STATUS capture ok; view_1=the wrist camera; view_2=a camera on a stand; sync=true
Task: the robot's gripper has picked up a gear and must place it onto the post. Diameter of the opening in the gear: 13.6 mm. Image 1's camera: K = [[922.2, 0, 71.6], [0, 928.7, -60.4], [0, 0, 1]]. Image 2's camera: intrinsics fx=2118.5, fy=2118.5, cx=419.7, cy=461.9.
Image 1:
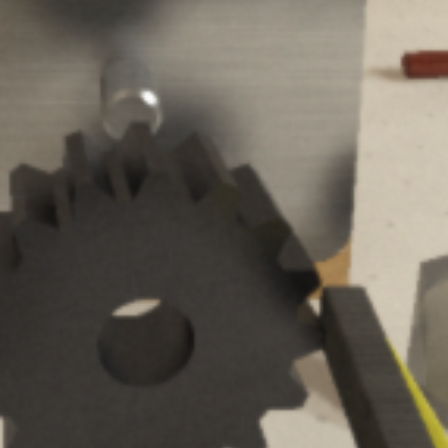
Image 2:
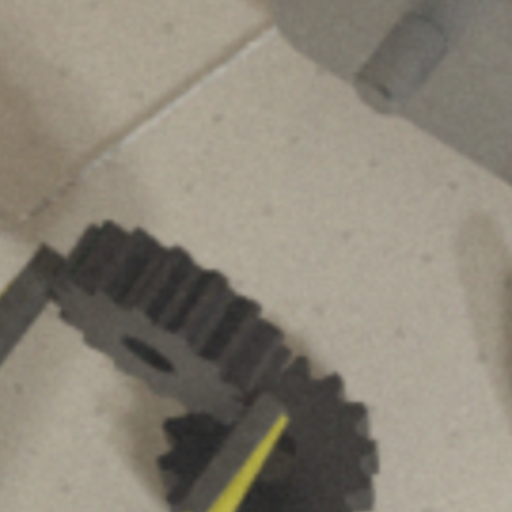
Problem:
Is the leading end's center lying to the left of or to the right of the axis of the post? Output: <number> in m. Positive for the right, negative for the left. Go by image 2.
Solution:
-0.0045
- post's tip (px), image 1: (132, 118)
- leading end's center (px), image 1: (128, 277)
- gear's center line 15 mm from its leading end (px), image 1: (145, 339)
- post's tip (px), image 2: (373, 99)
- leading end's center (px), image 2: (189, 294)
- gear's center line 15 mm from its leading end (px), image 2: (151, 351)
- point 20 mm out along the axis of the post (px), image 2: (320, 166)
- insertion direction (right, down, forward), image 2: [0.58, -0.77, 0.26]
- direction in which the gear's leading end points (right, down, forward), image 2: [0.50, -0.82, 0.28]
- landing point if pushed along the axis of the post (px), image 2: (357, 86)
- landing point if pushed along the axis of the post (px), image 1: (112, 113)
